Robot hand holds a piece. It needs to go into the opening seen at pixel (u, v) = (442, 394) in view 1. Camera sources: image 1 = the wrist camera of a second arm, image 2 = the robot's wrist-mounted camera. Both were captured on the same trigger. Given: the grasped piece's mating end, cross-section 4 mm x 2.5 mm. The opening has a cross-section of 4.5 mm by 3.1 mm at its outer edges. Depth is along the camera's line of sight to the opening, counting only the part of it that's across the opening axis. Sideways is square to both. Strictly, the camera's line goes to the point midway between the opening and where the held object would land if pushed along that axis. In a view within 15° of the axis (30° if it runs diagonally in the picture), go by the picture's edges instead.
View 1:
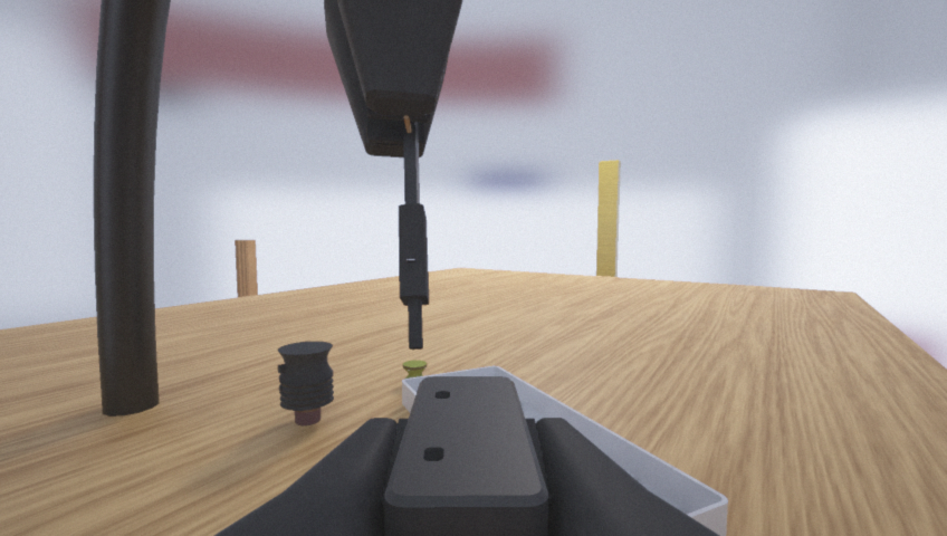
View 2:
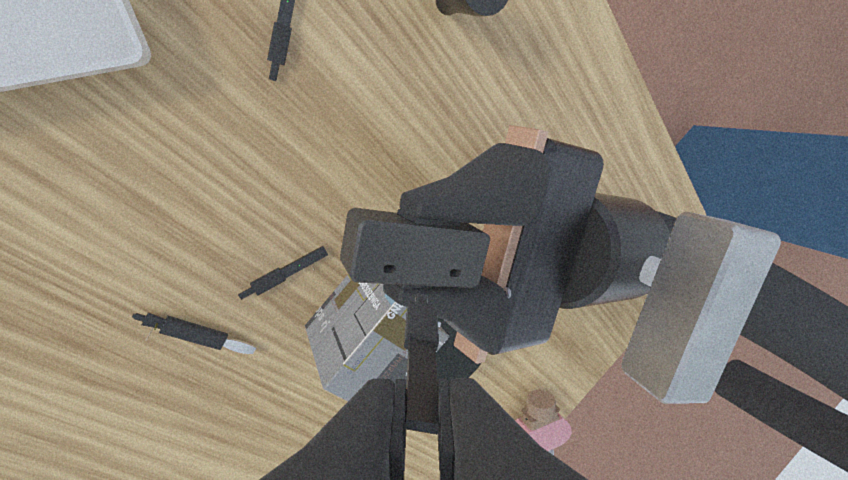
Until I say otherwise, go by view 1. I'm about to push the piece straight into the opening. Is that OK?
No. Swing the piece's rear end 22° toward the viewer, pivoting on its tip. Shift the piece 5 mm to the right and 8 mm away from the viewer. Then guide it straight in.
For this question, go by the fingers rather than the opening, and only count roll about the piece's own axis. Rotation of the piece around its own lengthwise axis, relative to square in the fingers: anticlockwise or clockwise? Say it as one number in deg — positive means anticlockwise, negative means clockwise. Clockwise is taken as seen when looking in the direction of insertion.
-12
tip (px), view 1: (415, 348)
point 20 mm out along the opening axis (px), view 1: (442, 298)
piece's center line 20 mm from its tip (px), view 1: (413, 247)
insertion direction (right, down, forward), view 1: [0.00, 1.00, 0.08]
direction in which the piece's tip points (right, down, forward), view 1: [0.06, 0.95, -0.29]
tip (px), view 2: (421, 297)
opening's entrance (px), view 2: (389, 269)
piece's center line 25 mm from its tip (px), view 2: (421, 338)
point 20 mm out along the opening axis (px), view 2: (410, 294)
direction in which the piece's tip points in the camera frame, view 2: [-0.01, -0.31, 0.95]
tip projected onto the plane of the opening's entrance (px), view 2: (408, 282)
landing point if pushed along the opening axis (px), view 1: (416, 409)
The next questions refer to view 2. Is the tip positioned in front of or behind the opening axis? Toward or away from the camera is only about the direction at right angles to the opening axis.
behind
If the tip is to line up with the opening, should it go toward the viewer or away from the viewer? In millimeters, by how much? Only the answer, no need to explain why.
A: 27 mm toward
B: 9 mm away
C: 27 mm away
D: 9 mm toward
D
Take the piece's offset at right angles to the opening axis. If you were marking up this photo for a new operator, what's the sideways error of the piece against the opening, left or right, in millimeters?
Right, 2 mm
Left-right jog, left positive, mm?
2 mm
